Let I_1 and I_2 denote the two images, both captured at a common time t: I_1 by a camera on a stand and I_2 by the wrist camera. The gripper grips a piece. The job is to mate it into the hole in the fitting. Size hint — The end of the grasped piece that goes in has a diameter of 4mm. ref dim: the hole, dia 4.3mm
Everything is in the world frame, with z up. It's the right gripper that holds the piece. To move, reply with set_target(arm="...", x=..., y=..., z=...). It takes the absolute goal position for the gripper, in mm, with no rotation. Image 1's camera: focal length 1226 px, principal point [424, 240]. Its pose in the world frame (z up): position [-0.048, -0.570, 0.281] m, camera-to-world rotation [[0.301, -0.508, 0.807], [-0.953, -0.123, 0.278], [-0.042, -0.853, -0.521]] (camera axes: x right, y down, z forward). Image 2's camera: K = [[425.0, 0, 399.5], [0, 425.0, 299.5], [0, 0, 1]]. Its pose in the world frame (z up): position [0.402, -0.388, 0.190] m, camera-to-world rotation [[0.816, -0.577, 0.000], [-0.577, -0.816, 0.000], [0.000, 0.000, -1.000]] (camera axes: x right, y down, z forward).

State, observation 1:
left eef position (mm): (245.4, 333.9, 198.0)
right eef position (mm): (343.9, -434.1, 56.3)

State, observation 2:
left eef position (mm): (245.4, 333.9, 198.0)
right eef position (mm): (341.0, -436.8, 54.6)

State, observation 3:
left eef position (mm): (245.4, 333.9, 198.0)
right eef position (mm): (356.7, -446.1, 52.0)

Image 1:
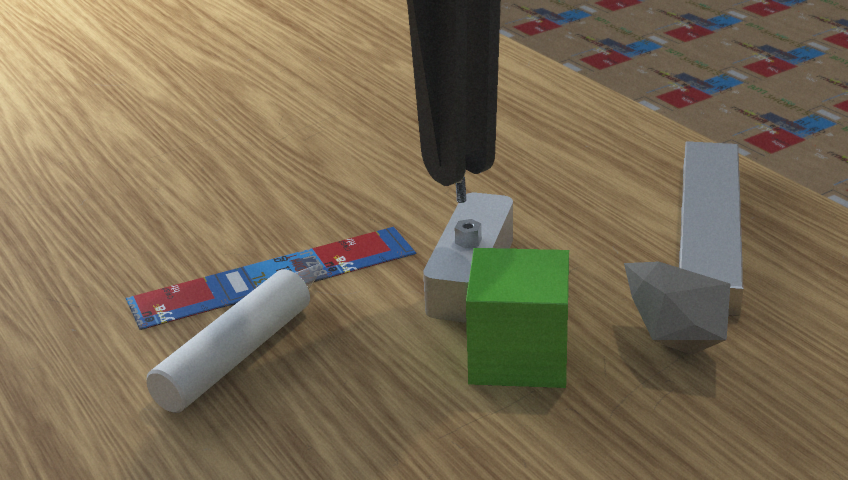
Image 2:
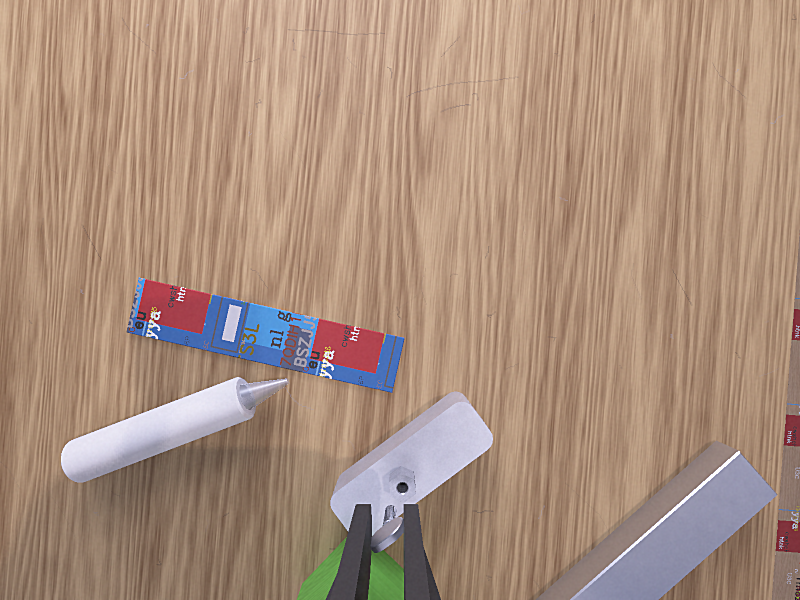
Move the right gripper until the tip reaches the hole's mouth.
set_target(arm="right", x=361.0, y=-447.2, z=38.1)
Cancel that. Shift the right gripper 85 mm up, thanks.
set_target(arm="right", x=356.7, y=-446.1, z=137.0)
